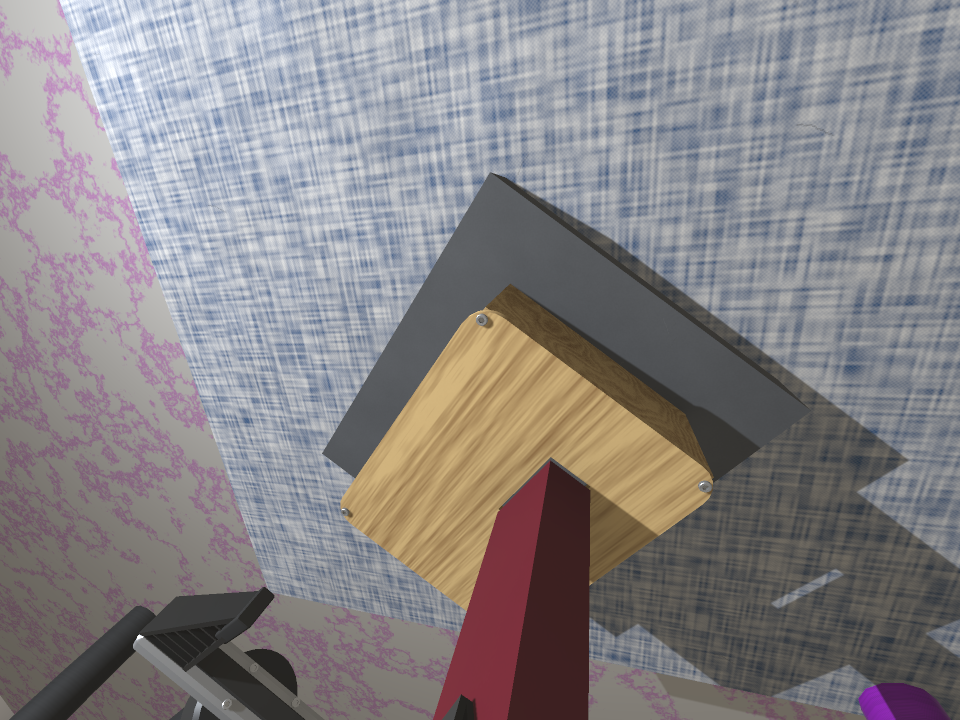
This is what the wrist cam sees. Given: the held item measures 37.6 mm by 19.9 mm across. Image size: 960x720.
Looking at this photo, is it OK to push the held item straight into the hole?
Yes. It's lined up and straight, so slide it straight in.
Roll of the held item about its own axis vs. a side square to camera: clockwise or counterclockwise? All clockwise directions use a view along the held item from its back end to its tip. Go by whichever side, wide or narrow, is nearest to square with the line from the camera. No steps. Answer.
Clockwise
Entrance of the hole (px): (542, 498)
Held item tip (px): (541, 501)
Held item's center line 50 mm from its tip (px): (523, 609)
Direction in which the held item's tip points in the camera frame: [0.27, -0.35, 0.90]
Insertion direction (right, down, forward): [0.27, -0.35, 0.90]
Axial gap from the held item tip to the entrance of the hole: 2.2 mm
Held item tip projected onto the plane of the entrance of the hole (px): (542, 498)
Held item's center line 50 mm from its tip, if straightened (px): (523, 609)
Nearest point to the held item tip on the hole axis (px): (541, 501)
